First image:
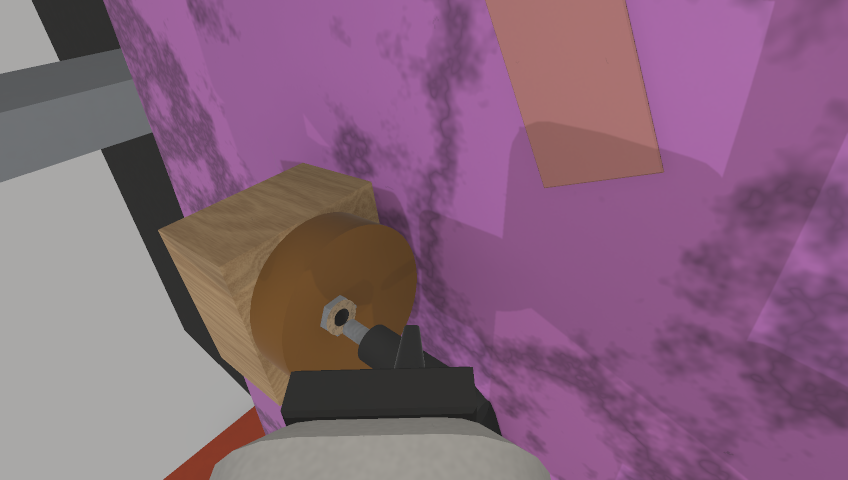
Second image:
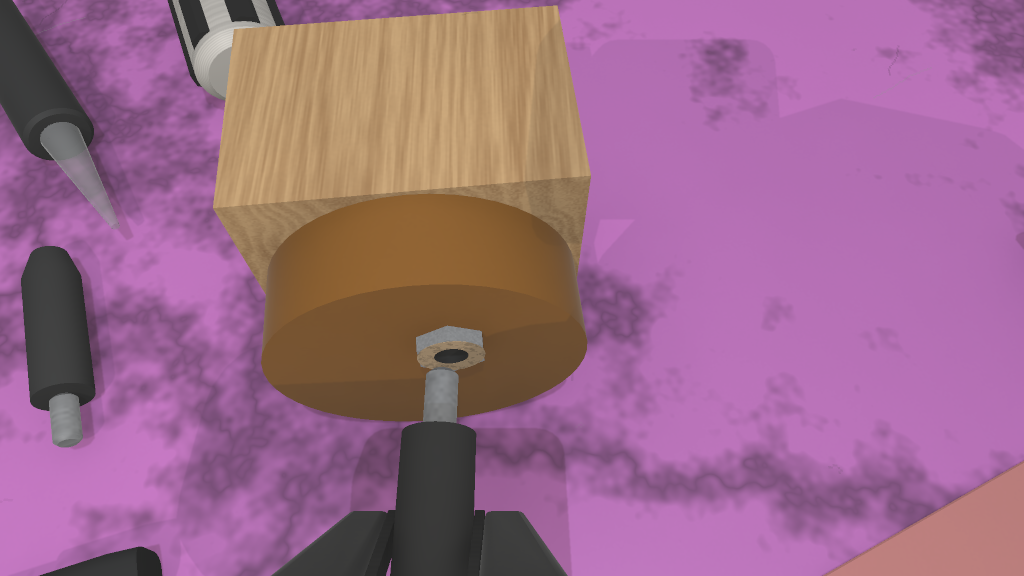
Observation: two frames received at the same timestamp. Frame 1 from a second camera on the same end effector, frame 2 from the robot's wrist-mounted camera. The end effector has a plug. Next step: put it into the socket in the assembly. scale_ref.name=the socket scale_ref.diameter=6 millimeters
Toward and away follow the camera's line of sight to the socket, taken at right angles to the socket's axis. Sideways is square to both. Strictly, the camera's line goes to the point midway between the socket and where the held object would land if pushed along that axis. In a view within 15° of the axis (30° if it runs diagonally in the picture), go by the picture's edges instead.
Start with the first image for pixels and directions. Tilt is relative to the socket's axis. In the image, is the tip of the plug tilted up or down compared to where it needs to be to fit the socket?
up

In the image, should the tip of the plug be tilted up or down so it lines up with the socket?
down

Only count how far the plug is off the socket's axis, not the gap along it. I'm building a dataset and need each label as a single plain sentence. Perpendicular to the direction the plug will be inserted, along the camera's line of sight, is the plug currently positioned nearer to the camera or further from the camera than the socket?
It is positioned further from the camera.

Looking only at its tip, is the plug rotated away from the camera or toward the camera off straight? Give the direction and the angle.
Toward the camera, 5°

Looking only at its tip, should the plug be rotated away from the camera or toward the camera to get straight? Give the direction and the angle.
Away from the camera, 5°

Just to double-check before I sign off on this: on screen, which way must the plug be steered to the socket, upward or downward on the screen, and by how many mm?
Upward, 1.4 mm

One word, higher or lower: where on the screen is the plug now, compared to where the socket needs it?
lower
